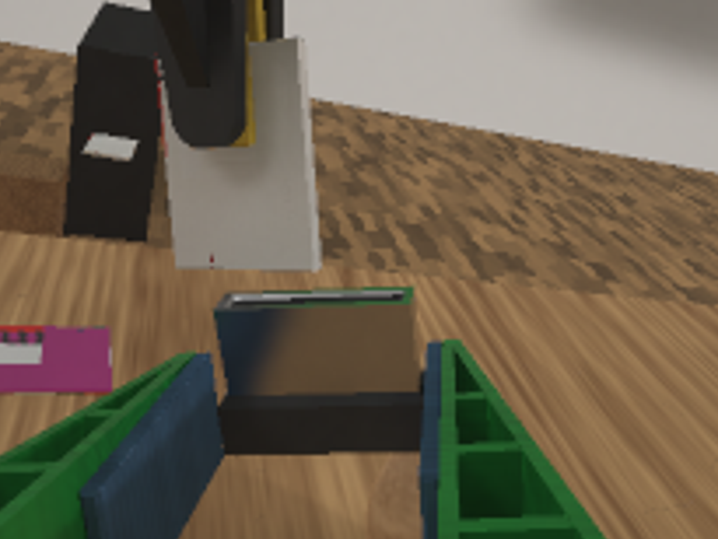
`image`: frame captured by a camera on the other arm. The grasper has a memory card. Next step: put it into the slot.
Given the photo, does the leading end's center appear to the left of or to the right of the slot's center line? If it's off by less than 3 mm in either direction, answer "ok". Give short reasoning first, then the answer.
Leading end at (246, 268), slot at (315, 298)
Gap along the axis ≈ 3.1 mm
Pushed straight in, it lands at (249, 288)
Its miss has a component of 63.7 px left
Scale that way ≈ 7.06 px/mm
Offset = 63.7 / 7.06 = 9.0 mm
Answer: left
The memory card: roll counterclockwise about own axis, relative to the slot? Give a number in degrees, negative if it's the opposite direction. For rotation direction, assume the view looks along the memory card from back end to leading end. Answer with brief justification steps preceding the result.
Across its leading end, its midline runs from (180, 267) to (317, 270)
Matched to the slot, that would run from (166, 272) to (327, 265)
So it's rolled about 18° clockwise
Answer: -18
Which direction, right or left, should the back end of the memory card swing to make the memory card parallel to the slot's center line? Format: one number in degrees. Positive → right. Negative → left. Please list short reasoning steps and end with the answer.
Leading end at (246, 268)
10 mm back along its center line: (240, 201)
If it were straight, that would be at (236, 204)
The difference has a component of 4.5 px right
At about 7.18 px/mm, that's 4.5 / 7.18 = 0.6 mm
Its back end leans asin(0.6 / 10) = 3° that way, so its leading end points left
Answer: -3
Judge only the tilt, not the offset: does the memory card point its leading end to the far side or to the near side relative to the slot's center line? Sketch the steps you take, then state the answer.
Leading end at (246, 268)
10 mm back along its center line: (240, 201)
If it were straight, that would be at (236, 204)
The difference has a component of 4.2 px to the far side
At about 1.96 px/mm, that's 4.2 / 1.96 = 2.1 mm
Its back end leans asin(2.1 / 10) = 12° that way, so its leading end points to the near side
Answer: near side
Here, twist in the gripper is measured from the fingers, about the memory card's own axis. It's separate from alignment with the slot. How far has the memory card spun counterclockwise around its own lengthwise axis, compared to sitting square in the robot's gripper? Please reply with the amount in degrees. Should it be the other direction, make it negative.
-9
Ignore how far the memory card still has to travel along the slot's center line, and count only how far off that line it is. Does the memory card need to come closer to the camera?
Yes.
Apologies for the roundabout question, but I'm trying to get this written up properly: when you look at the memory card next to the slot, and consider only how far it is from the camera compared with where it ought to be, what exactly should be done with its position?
Move it closer to the camera
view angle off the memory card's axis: 81°
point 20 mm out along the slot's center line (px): (297, 161)
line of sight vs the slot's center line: 66°
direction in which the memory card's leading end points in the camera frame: [0.05, 0.99, 0.13]
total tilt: 13°
